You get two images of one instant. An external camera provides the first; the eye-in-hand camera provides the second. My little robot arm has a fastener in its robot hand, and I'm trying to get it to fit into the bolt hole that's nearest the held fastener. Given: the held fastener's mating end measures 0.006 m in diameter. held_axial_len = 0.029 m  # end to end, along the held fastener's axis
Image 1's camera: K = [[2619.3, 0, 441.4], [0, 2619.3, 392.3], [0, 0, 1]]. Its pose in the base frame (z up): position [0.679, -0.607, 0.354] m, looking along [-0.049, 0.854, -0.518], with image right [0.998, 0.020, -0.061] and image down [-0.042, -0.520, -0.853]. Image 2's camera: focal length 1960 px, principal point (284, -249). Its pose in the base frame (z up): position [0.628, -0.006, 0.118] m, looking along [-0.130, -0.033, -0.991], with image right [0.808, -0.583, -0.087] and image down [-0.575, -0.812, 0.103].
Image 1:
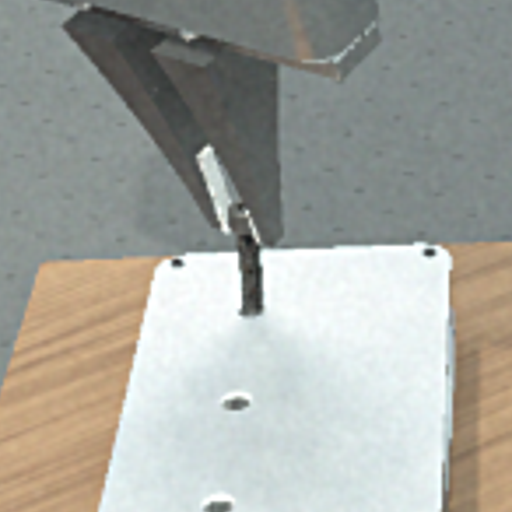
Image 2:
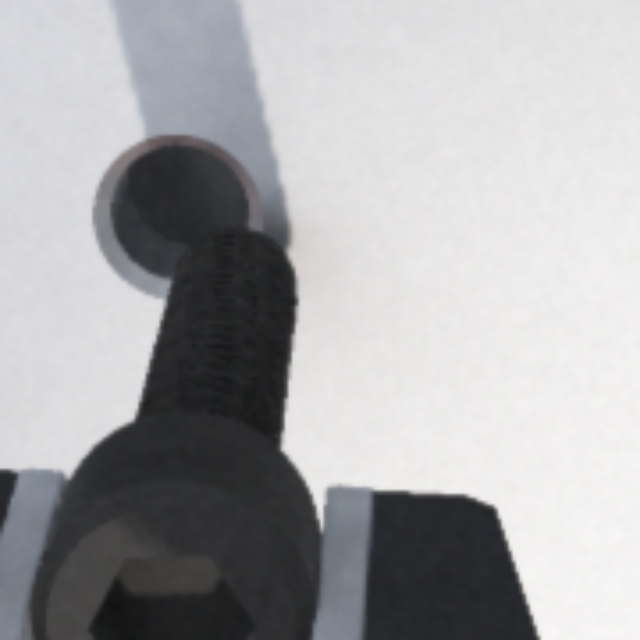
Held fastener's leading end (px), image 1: (253, 307)

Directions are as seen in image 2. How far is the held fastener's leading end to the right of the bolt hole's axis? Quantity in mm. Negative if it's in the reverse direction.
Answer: 3.7
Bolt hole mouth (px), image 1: (251, 309)
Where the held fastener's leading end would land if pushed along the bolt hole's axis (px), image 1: (254, 316)
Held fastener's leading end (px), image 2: (236, 285)

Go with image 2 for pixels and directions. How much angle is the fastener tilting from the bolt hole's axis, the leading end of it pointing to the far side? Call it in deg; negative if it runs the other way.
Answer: 0.8

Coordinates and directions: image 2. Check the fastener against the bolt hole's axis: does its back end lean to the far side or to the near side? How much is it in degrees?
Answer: Near side, 0.8°
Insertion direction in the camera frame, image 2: [0.09, -0.10, 0.99]
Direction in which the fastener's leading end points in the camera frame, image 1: [0.03, 0.84, 0.54]

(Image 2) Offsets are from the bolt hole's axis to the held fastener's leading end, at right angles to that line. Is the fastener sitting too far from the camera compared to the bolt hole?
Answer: Yes

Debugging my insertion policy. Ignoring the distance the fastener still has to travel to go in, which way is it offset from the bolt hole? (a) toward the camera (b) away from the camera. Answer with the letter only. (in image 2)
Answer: b
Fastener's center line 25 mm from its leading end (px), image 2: (184, 559)
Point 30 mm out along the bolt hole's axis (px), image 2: (50, 526)
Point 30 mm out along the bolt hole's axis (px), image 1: (239, 205)
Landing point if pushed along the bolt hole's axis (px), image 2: (242, 265)
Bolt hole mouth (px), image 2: (177, 218)

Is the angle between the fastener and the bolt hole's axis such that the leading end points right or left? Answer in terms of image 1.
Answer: Left

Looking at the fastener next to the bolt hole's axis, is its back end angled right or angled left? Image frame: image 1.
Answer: Right
